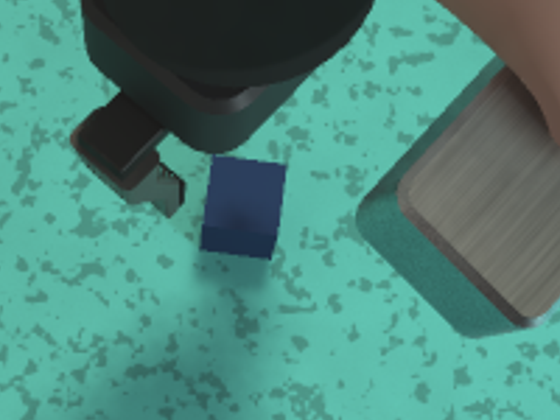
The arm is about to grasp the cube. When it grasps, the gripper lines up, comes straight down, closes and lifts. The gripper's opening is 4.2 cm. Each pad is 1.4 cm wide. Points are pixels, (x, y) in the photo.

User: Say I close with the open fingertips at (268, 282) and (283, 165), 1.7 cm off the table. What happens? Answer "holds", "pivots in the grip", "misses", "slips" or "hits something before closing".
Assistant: holds
